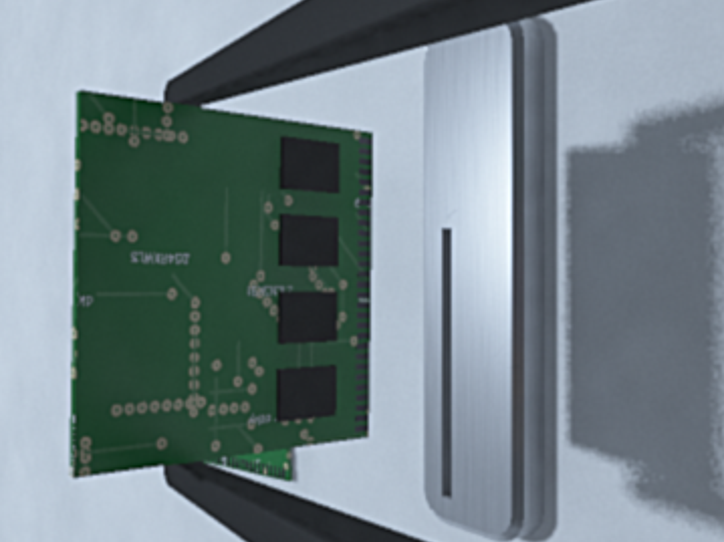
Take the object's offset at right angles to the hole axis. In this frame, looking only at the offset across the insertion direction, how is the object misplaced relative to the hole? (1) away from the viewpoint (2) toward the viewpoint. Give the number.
2
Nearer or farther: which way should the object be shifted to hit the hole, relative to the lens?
Farther
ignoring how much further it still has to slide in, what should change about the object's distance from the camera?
make it farther
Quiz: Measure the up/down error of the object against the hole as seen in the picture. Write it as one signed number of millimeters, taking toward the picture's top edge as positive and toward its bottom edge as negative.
+17.5 mm
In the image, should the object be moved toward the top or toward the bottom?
Bottom
